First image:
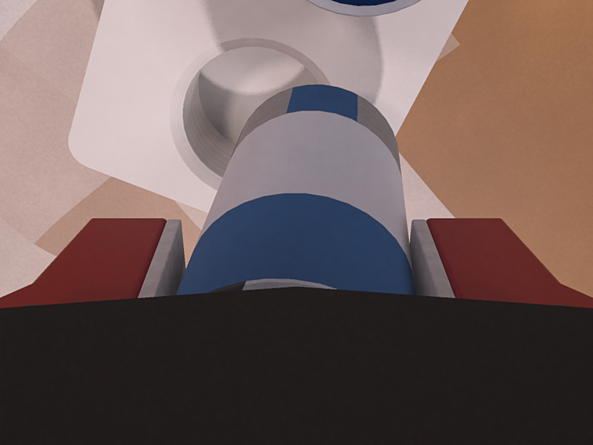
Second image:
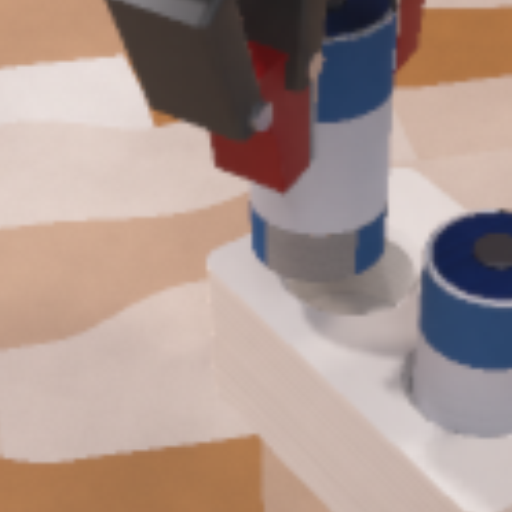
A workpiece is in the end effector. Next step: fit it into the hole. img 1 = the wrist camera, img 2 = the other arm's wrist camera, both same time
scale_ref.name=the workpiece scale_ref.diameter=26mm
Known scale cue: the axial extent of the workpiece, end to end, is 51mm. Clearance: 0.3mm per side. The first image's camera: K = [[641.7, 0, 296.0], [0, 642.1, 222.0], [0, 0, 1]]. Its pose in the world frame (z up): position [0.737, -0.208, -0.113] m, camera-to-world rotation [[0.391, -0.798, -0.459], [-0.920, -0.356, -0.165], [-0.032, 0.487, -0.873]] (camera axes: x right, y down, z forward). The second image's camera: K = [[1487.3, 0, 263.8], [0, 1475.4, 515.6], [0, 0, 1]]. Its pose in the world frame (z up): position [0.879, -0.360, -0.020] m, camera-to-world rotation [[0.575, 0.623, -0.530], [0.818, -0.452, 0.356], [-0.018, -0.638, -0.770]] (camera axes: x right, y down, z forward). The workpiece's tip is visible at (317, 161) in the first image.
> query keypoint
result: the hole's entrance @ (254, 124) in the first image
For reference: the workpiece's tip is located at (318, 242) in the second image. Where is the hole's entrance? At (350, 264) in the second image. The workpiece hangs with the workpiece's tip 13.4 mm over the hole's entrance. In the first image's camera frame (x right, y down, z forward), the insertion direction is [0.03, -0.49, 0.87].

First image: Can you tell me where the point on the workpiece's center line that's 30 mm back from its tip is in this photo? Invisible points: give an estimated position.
(302, 270)

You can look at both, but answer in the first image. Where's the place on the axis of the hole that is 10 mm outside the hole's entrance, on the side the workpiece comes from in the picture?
(249, 146)

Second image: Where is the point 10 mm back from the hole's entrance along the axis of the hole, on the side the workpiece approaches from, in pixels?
(351, 226)

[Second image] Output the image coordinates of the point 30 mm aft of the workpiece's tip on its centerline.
(319, 106)

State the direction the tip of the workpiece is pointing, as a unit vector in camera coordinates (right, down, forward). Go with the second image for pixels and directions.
[0.02, 0.69, 0.73]

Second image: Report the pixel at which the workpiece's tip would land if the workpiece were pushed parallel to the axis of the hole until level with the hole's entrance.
(317, 294)

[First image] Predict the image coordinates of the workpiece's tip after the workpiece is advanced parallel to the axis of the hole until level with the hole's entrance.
(317, 131)

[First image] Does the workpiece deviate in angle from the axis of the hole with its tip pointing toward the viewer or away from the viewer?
Toward

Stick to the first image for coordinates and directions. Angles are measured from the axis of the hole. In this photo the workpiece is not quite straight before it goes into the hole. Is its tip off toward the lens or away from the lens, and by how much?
Toward the lens, 2°

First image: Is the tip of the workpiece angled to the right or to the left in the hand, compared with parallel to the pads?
Right

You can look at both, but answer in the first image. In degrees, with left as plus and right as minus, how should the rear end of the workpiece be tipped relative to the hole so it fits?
-3°

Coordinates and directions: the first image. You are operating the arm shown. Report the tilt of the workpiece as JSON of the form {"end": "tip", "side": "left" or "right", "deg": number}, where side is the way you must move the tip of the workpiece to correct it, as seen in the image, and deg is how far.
{"end": "tip", "side": "left", "deg": 3}

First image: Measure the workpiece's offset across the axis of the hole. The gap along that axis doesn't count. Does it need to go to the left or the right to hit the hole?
left

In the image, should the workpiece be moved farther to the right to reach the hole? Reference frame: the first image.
No
